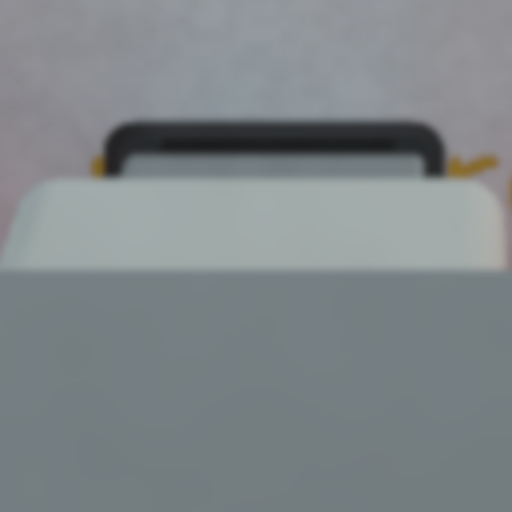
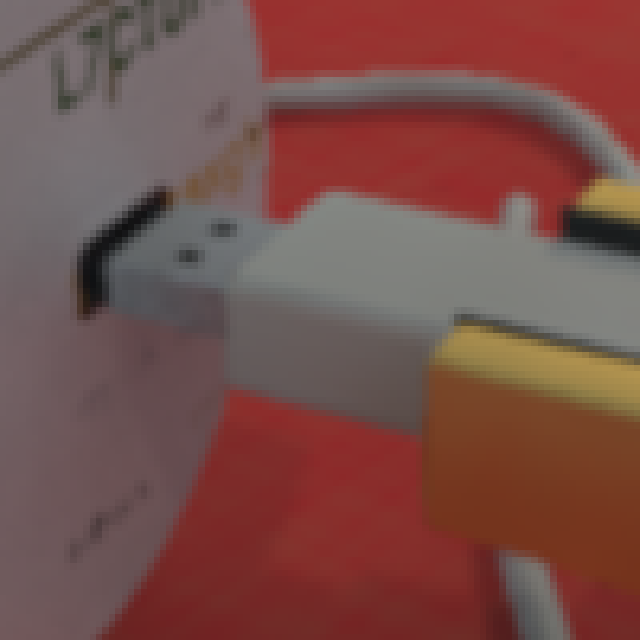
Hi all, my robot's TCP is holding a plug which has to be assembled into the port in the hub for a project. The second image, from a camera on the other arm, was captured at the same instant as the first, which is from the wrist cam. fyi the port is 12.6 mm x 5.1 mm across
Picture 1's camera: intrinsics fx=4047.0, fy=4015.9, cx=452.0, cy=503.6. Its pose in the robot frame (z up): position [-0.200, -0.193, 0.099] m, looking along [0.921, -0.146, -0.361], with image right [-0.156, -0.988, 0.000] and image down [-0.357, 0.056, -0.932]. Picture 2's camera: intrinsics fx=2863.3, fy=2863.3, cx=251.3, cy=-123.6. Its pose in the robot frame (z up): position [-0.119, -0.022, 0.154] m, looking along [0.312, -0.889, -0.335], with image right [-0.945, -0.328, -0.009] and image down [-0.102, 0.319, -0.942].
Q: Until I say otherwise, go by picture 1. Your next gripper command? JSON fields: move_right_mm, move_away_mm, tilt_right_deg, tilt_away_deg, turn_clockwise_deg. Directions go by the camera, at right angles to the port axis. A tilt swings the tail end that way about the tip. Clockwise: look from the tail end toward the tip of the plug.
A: {"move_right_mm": -0.1, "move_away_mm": 0.1, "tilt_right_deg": 0, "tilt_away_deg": 0, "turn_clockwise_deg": 0}
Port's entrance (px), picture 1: x=275, y=197
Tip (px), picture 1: x=275, y=206
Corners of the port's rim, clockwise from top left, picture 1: x=119, y=137, x=428, y=137, x=428, y=256, x=123, y=256
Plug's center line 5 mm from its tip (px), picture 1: x=270, y=243
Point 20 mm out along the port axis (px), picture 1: x=252, y=355
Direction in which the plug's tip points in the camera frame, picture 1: [0.00, -0.36, 0.93]
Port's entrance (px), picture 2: x=124, y=250
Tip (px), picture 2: x=143, y=253
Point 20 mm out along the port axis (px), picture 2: x=351, y=305
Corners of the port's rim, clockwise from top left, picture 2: x=82, y=254, x=163, y=190, x=164, y=247, x=83, y=313
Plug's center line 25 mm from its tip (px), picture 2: x=432, y=323
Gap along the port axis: 2 mm
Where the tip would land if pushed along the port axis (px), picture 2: x=124, y=249
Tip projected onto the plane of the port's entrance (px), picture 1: x=276, y=194
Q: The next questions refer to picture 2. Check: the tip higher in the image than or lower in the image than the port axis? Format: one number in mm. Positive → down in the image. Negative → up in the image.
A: 0
